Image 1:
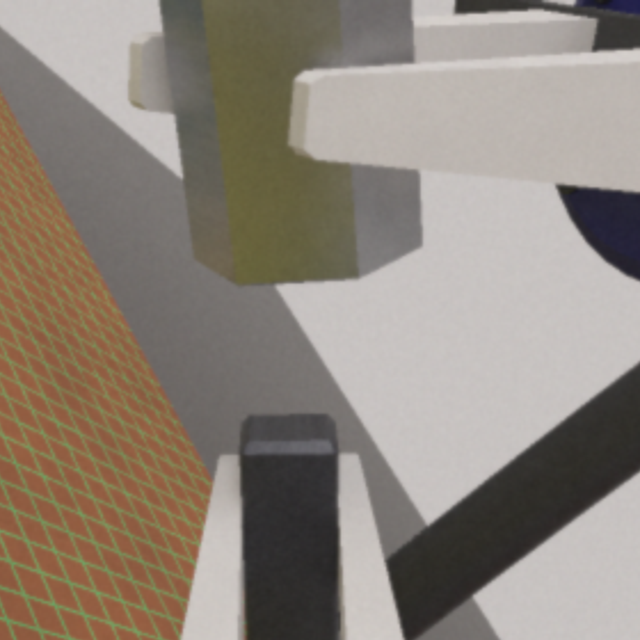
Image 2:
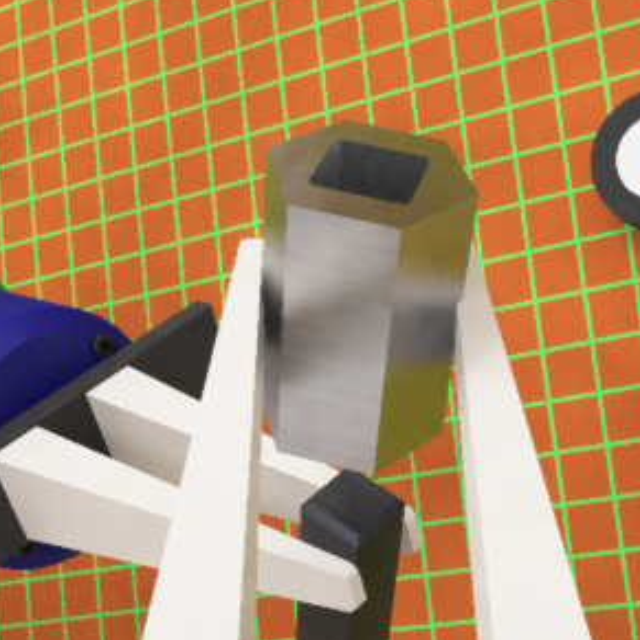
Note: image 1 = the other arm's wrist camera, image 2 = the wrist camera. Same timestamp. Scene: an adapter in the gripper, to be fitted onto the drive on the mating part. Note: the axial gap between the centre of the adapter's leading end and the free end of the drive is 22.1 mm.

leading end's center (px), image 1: (307, 254)
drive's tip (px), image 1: (288, 427)
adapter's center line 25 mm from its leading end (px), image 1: (287, 31)
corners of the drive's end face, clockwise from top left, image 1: (248, 414), (327, 413), (330, 440), (246, 441)
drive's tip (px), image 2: (353, 500)
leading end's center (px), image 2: (349, 412)
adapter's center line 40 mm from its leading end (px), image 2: (370, 173)
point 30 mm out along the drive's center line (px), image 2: (364, 365)
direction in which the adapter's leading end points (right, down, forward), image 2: [-0.10, 0.77, 0.63]
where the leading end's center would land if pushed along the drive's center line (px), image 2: (342, 509)
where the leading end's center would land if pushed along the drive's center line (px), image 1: (309, 427)
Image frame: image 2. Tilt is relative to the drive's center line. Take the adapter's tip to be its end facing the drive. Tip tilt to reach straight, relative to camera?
5° away from the camera.
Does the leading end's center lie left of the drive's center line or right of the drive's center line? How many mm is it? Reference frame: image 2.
left, 2 mm
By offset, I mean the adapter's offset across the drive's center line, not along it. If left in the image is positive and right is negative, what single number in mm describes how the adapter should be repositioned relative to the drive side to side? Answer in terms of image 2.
-2 mm
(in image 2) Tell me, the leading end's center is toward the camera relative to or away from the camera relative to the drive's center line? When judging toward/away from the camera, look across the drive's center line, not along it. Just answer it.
toward
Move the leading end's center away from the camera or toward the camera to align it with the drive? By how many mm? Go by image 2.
away, 2 mm
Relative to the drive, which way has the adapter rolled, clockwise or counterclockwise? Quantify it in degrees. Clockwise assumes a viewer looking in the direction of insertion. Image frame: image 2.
counterclockwise, 23 deg
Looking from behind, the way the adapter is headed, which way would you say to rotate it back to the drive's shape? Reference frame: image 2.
Clockwise.
